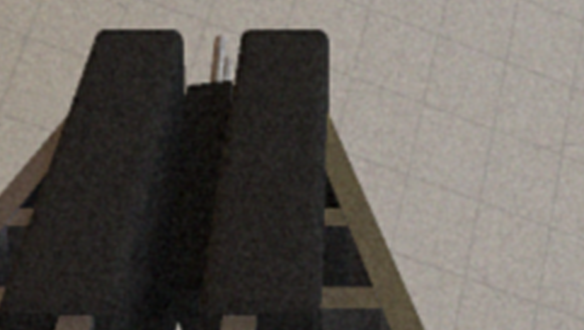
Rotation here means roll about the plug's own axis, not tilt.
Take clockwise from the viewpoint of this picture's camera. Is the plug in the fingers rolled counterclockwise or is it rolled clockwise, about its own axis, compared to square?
Counterclockwise

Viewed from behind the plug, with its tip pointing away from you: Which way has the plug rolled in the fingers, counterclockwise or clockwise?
Counterclockwise

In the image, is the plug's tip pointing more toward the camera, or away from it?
Away
